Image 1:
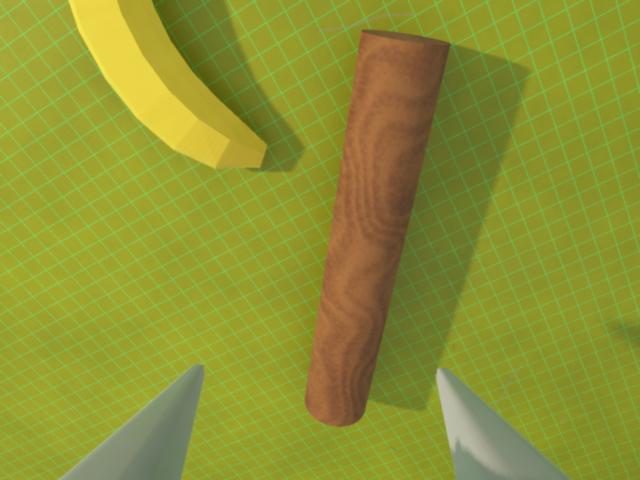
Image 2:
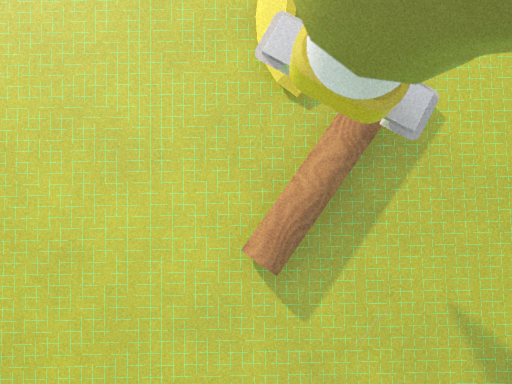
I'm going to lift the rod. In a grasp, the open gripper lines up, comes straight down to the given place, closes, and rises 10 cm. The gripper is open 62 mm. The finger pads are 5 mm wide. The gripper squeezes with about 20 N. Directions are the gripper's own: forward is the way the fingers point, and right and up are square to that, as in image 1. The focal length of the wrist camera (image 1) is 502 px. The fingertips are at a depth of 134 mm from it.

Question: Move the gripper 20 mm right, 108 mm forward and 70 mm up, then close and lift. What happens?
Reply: It's held firmly, and lifts cleanly.

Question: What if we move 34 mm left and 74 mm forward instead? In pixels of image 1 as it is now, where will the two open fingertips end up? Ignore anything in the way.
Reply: [158, 240] and [314, 242]

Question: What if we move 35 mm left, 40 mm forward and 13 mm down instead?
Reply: [133, 318] and [310, 320]
